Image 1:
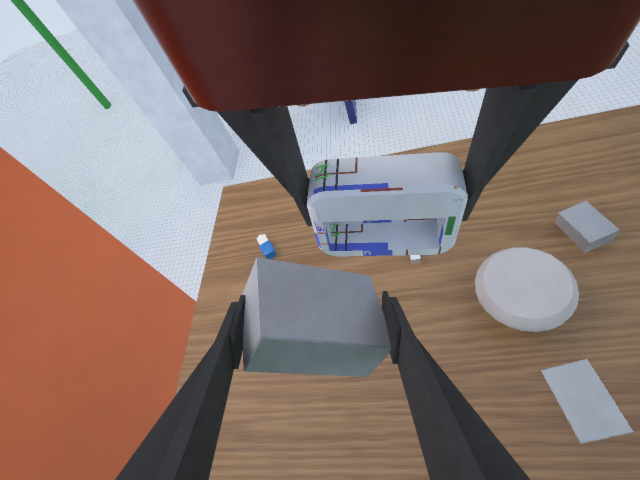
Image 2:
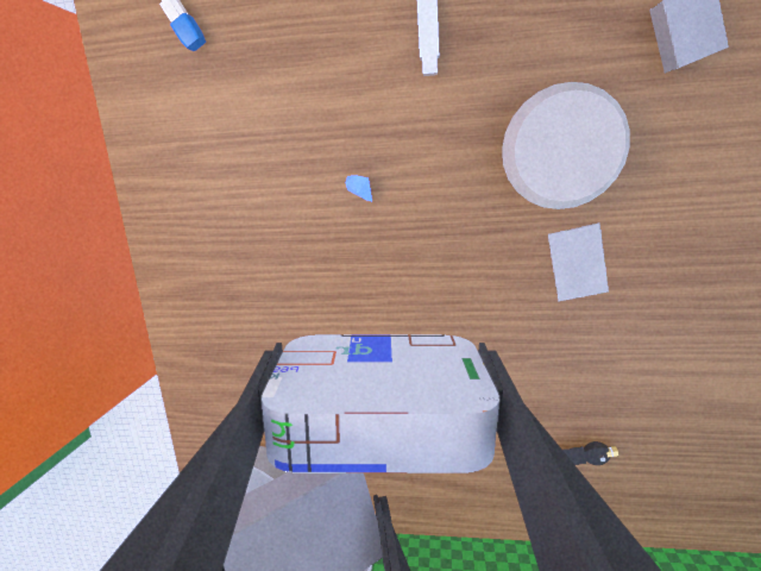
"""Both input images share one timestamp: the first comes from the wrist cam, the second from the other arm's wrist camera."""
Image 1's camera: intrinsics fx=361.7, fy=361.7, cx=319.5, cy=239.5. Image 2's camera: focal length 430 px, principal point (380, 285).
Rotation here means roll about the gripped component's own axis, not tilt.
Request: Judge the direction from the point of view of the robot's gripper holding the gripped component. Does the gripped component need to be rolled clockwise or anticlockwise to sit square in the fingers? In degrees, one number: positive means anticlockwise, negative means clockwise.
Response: 22

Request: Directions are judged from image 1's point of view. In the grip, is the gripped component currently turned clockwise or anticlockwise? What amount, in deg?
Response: clockwise, 22°
